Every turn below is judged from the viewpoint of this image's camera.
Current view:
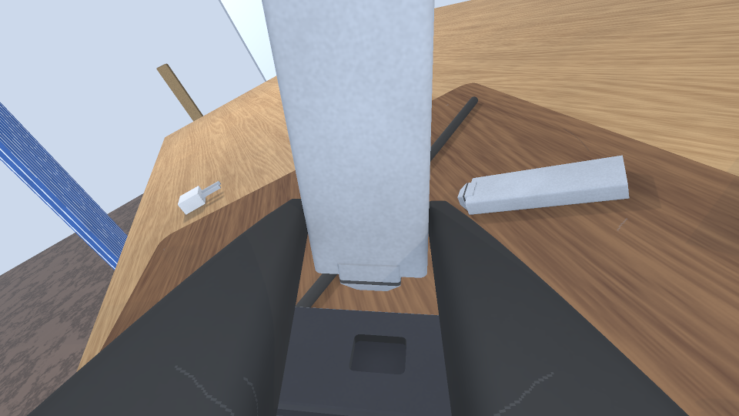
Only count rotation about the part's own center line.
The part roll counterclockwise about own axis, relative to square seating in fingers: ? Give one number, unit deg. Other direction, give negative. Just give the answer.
-6.6
